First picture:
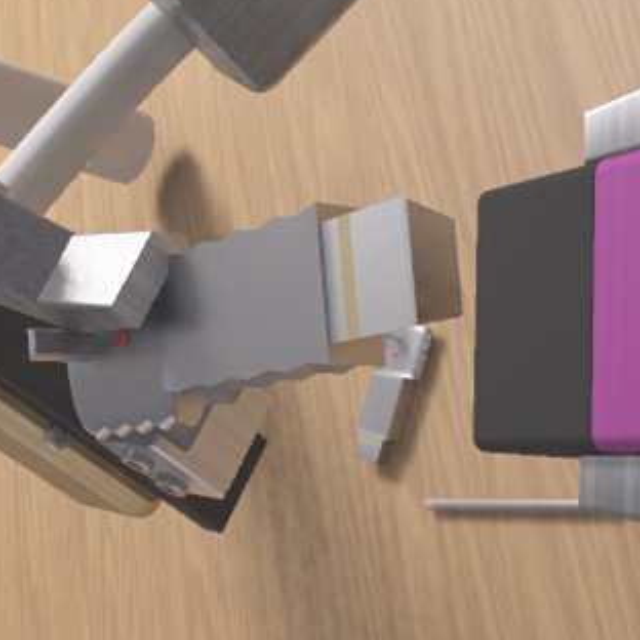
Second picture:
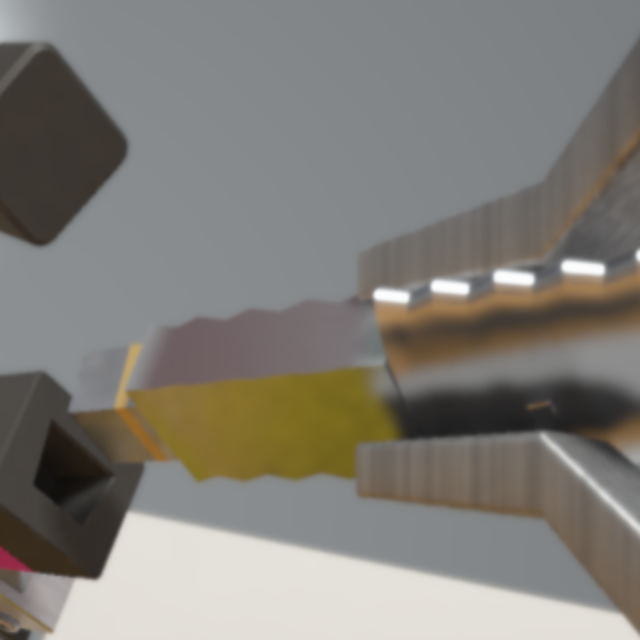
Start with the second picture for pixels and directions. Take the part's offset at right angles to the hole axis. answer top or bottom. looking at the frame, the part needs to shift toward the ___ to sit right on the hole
bottom
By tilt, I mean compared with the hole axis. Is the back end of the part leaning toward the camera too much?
No
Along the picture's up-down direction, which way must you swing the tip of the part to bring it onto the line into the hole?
Upward
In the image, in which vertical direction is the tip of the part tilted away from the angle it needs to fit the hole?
Down
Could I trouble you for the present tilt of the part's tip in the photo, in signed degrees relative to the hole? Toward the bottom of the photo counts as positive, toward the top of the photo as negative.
+2°
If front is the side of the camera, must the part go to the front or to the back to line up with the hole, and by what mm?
To the back, 3.1 mm.
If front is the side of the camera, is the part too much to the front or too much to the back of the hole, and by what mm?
Too much to the front, 3.1 mm.
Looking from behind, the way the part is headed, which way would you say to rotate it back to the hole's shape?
Counterclockwise.
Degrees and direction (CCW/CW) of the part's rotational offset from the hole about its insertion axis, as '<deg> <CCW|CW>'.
4 CW
